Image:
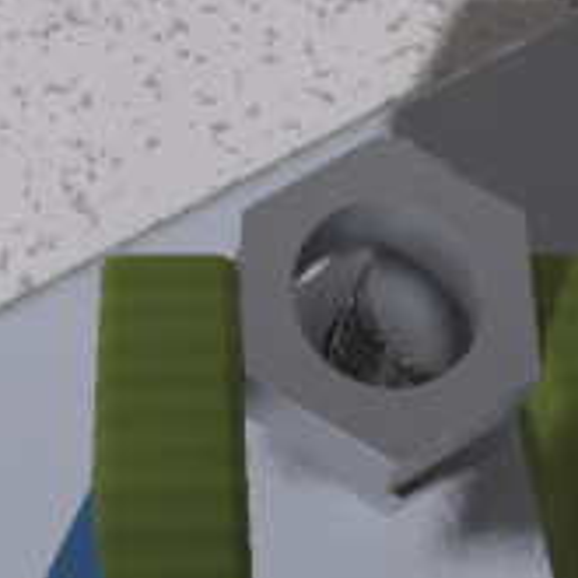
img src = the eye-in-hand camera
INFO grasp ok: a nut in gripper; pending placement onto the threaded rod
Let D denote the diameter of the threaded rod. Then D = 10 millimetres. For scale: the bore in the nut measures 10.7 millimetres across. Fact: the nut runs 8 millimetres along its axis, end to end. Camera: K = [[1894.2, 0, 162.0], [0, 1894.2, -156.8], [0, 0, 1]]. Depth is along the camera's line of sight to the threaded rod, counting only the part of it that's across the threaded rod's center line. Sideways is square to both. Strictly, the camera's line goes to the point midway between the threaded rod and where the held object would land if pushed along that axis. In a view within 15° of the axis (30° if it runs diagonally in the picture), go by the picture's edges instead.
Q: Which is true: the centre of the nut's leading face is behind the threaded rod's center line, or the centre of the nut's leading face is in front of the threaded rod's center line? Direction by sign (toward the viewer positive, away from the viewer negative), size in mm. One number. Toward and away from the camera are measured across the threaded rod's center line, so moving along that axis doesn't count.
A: 5

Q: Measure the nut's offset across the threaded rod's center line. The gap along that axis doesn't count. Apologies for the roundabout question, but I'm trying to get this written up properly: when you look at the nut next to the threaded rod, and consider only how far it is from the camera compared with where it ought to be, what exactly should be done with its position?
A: Move it farther from the camera

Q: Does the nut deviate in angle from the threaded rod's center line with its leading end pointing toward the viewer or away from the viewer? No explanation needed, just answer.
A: toward

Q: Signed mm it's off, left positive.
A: 2 mm

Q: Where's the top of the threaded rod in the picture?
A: [442, 293]

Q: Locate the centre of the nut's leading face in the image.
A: [371, 335]

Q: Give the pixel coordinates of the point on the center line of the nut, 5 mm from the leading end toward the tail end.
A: [381, 310]

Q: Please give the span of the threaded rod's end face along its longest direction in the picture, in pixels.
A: 163 px

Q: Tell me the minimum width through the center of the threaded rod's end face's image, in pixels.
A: 150 px

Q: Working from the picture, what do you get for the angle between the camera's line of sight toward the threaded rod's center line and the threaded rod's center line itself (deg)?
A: 17 degrees

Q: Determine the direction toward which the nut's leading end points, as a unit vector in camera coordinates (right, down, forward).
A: [-0.01, 0.51, 0.86]

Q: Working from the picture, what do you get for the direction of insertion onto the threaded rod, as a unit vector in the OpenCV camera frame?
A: [-0.02, 0.45, 0.89]

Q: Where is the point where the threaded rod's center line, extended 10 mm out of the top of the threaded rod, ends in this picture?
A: [470, 250]

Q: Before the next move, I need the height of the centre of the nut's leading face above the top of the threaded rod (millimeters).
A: 2 mm

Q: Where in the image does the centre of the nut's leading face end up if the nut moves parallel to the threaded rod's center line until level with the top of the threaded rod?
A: [367, 342]

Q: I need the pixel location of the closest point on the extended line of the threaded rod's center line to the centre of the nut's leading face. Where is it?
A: [448, 285]

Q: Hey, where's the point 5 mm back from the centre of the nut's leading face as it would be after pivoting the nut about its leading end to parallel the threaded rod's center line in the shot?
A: [382, 315]
